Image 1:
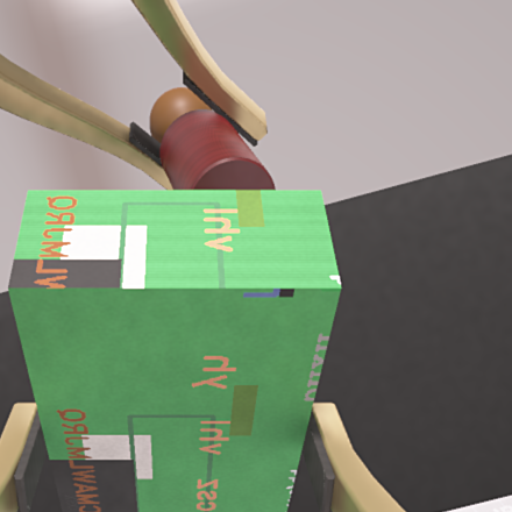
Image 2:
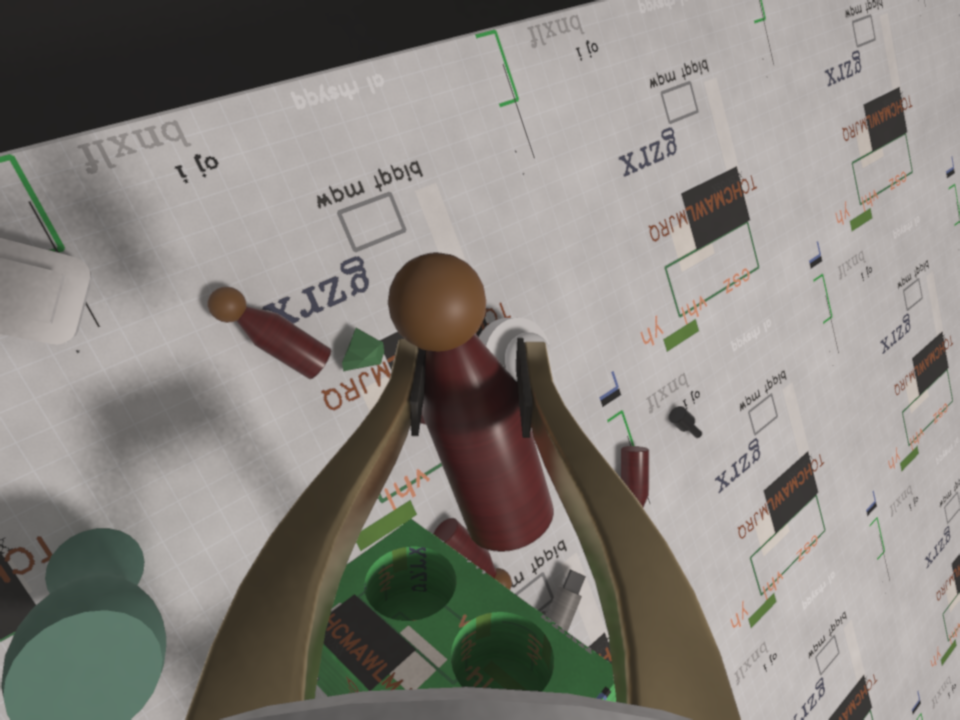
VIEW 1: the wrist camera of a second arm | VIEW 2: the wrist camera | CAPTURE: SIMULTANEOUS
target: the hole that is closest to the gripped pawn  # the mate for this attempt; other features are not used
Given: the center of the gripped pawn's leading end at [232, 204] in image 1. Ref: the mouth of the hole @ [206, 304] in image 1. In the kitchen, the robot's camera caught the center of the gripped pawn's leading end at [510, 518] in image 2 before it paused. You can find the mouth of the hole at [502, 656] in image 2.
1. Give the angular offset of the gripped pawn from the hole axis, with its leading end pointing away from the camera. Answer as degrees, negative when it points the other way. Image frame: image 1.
-12
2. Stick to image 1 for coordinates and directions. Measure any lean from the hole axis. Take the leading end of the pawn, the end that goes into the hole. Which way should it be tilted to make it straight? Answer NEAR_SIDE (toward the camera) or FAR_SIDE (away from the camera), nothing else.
FAR_SIDE
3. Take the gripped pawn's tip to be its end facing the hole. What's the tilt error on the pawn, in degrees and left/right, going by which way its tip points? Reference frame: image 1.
12° right
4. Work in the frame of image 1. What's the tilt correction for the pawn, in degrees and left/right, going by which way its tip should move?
12° left
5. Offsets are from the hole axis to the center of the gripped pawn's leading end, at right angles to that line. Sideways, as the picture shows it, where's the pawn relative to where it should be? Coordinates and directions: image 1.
Too far right
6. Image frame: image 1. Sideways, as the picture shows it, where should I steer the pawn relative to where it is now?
Further left
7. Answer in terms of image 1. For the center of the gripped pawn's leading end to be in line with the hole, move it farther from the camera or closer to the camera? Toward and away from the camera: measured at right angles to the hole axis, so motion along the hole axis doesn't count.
Closer
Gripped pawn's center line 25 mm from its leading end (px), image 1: [207, 164]
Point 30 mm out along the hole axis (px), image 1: [202, 207]
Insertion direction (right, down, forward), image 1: [0.00, 0.79, -0.61]
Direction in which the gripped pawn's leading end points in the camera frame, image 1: [0.19, 0.63, -0.75]
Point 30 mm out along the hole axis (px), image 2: [507, 575]
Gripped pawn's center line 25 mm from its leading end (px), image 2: [483, 436]
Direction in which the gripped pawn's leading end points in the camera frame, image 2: [0.27, 0.84, 0.48]
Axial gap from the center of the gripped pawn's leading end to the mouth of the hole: 39 mm
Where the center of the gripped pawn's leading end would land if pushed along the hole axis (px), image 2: [504, 625]
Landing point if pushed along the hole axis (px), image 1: [241, 325]
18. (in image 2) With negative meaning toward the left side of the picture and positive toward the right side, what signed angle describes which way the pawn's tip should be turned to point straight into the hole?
-17°
